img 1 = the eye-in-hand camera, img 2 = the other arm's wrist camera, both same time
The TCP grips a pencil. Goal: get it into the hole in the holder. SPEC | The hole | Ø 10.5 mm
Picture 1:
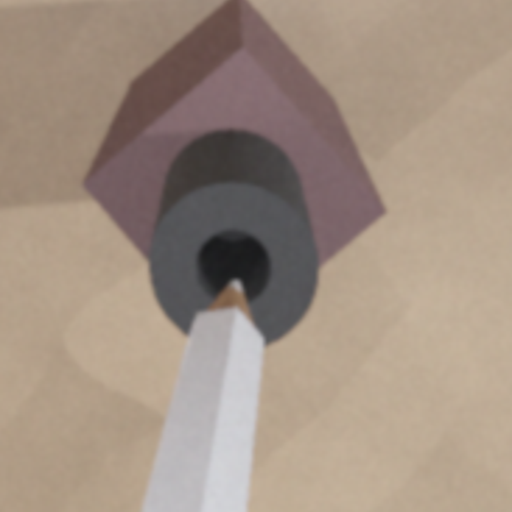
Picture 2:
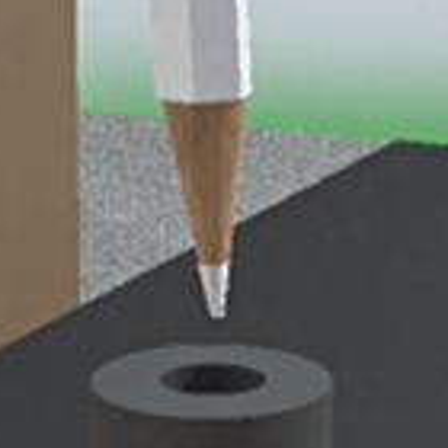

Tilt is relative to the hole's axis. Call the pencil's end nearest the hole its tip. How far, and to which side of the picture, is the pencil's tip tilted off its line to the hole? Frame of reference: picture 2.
4° to the right
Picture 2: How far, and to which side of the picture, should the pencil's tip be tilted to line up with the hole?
4° to the left
